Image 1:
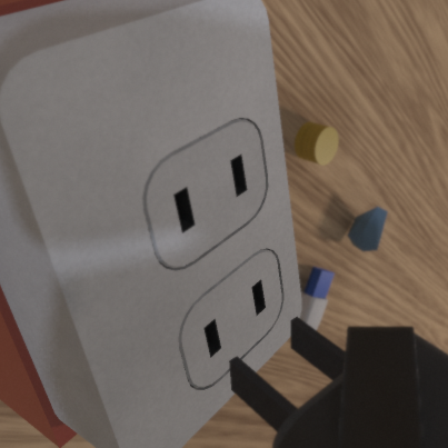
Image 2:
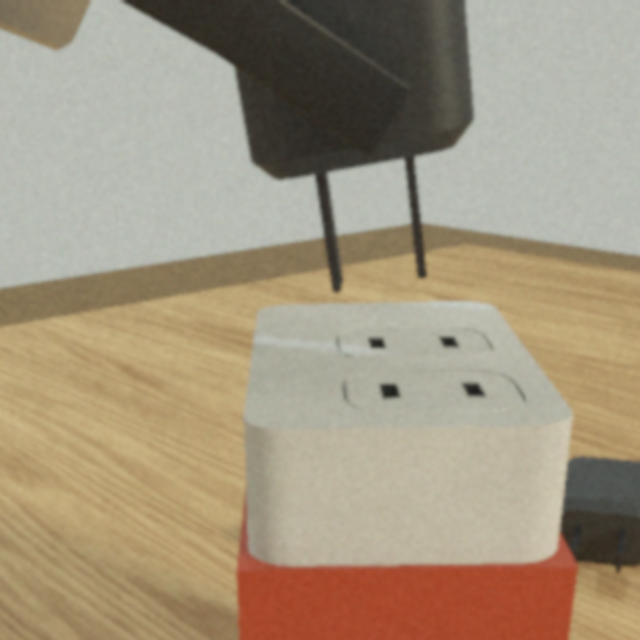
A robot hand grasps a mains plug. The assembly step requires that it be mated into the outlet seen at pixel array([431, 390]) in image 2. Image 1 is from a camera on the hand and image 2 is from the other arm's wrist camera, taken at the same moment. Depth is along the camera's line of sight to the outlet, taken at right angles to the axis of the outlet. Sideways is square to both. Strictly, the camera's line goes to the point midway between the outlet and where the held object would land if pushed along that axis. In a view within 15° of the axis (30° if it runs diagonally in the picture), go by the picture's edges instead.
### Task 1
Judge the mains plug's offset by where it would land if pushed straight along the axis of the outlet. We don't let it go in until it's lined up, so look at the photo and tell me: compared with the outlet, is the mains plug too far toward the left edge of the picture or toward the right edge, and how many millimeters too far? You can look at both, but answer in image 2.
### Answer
Toward the left edge, 8.4 mm
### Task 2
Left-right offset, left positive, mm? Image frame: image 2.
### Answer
8.4 mm
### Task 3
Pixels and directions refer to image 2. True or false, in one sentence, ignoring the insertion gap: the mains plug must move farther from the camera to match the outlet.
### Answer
False, it must not move farther from the camera.
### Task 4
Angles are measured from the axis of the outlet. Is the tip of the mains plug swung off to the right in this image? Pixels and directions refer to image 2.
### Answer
Yes.
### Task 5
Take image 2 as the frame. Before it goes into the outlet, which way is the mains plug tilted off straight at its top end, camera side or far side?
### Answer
Camera side
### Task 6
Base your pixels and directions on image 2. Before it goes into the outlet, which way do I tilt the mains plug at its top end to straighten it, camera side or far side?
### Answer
Far side
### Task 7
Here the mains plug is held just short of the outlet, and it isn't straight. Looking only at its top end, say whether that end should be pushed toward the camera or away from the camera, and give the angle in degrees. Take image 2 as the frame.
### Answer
Away from the camera, 3°
